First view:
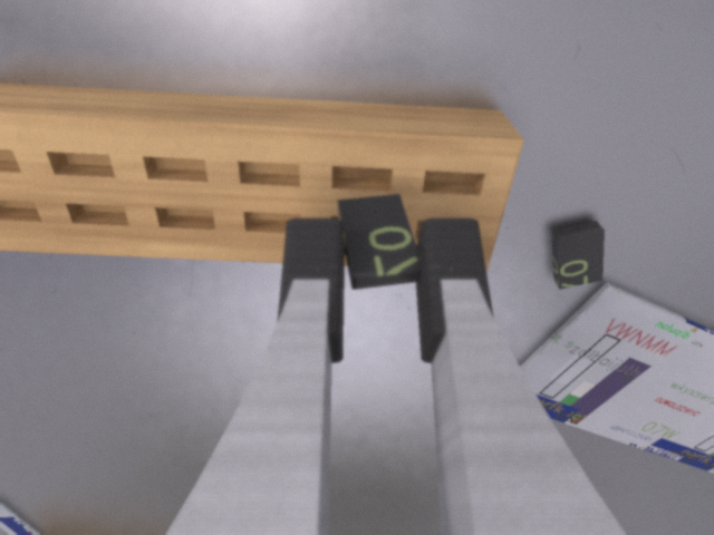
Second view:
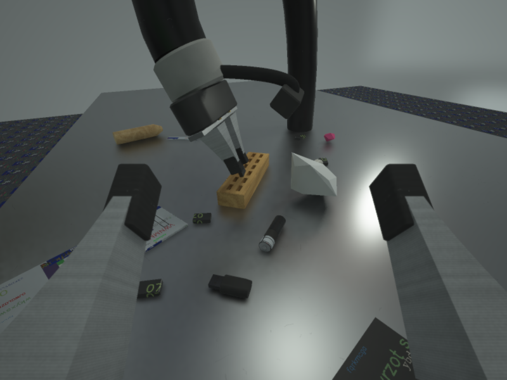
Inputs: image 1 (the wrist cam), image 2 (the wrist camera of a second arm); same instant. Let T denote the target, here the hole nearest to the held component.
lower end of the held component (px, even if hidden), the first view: (367, 202)
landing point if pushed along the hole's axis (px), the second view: (243, 180)
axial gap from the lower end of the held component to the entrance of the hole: 10 mm
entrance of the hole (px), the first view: (361, 178)
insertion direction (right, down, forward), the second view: [0.02, 0.85, 0.52]
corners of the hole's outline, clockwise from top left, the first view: (332, 165), (393, 169), (390, 191), (331, 188)
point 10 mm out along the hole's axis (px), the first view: (362, 197)

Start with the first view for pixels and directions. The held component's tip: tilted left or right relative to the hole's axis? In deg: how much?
left, 9°

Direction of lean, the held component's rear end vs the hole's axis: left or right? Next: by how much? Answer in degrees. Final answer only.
right, 9°
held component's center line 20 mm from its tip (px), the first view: (385, 271)

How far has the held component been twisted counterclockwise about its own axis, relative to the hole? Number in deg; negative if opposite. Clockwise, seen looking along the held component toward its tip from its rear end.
3
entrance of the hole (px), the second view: (244, 180)
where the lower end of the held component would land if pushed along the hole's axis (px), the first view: (367, 183)
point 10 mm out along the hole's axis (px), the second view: (244, 174)

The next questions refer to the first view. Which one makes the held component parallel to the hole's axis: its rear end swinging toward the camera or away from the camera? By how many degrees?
toward, 16°

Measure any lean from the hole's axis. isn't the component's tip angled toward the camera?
yes
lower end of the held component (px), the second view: (243, 174)

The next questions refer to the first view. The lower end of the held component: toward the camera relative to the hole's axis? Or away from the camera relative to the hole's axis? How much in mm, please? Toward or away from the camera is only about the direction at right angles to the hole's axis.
away, 1 mm

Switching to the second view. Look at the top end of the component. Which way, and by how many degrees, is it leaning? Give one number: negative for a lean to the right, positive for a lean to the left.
+18°

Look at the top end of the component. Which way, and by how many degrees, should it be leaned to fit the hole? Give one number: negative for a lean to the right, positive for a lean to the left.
-18°
